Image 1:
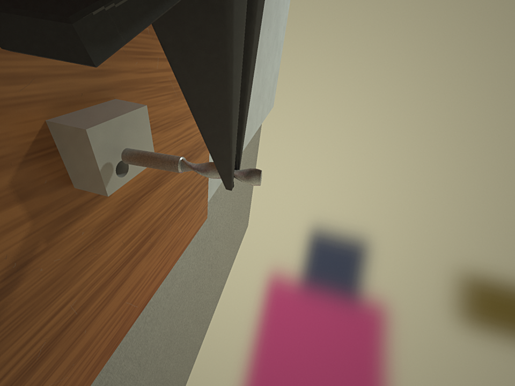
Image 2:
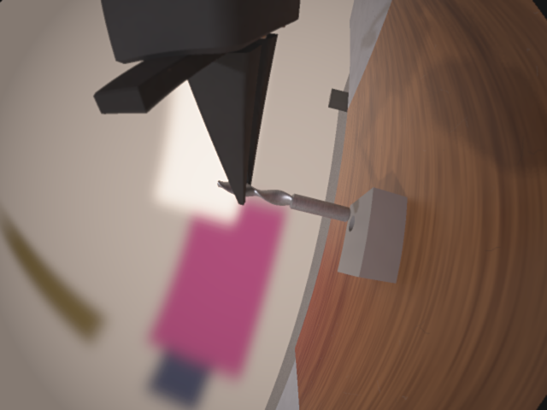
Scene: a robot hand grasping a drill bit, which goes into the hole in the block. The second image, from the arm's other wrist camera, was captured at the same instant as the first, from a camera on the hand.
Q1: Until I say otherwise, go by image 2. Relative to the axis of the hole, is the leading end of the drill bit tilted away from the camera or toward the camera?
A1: Away

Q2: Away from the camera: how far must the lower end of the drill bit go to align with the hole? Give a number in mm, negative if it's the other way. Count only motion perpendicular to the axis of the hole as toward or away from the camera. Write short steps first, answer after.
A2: Image 2: leading end at (348, 214), hole at (351, 223)
Image 1: leading end at (125, 155), hole at (122, 168)
Let g be the gap along the axis, d the offset away from image 2's camera, and s the offset downward in image 2
s ≈ -6.0 mm
In image 2 it looks 4.1 mm out along the axis: 0.96 g + 0.29 d + 0.01 s = 4.1
In image 1 it looks -9.8 mm across the axis (down is positive): 0.91 d - 0.41 s = -9.8
Solving: g = 8.4 mm, d = -13.5 mm
Answer: 13.5
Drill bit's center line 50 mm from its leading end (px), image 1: (190, 166)
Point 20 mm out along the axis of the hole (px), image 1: (146, 174)
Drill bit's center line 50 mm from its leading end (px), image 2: (284, 199)
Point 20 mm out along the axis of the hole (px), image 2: (329, 218)
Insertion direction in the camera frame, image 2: [0.97, 0.23, -0.12]
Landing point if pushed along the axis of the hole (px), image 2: (358, 217)
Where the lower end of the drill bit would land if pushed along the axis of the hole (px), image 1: (115, 153)
